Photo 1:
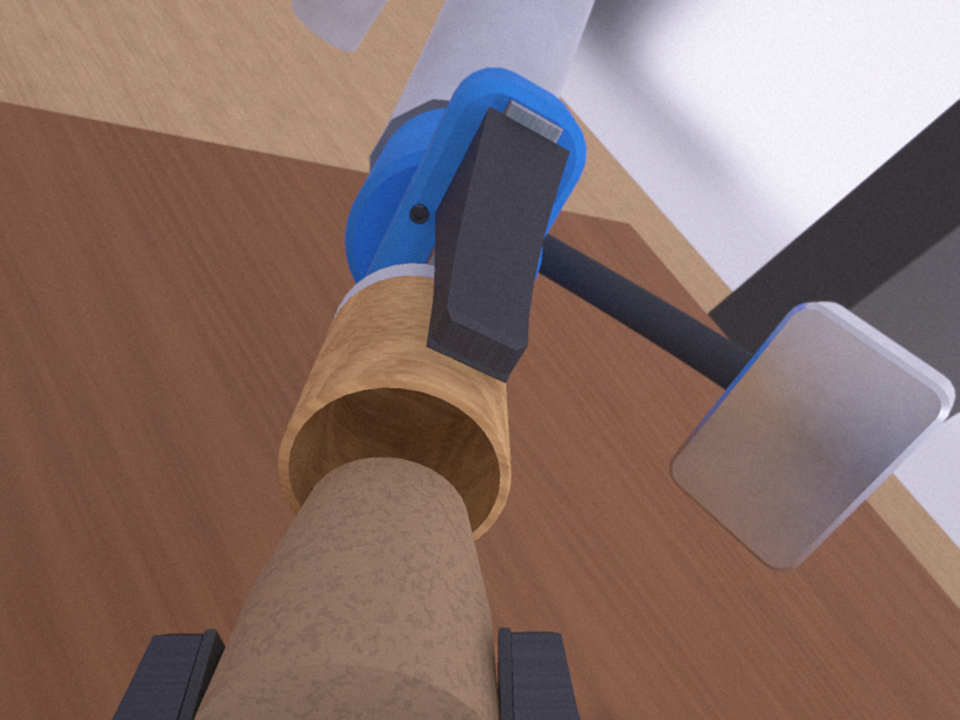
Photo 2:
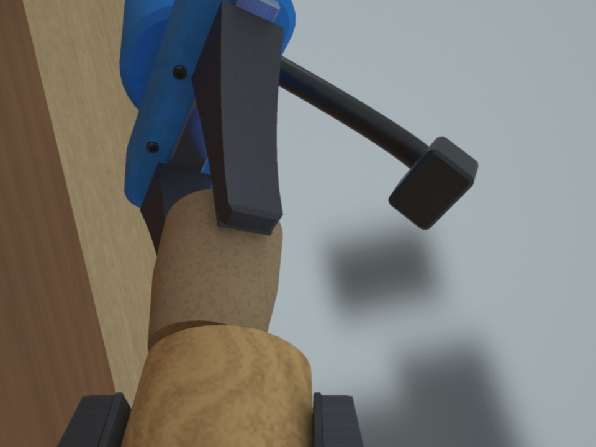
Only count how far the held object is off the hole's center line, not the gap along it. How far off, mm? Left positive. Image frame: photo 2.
6 mm
